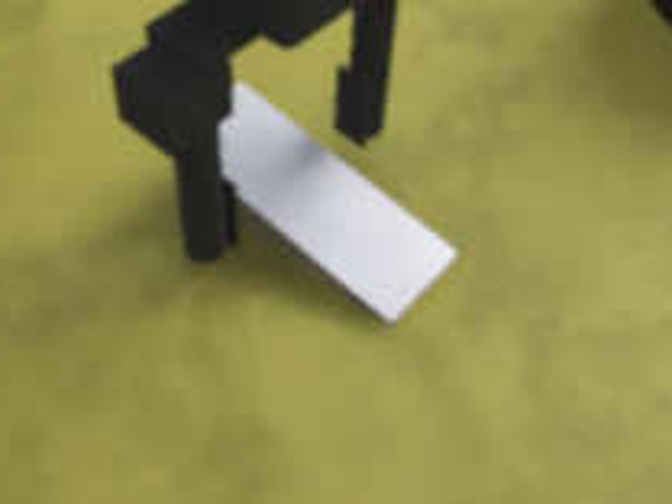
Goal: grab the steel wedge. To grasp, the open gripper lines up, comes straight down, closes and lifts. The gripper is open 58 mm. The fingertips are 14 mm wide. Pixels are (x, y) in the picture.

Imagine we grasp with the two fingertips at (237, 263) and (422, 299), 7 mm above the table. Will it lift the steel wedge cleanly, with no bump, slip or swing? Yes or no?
No
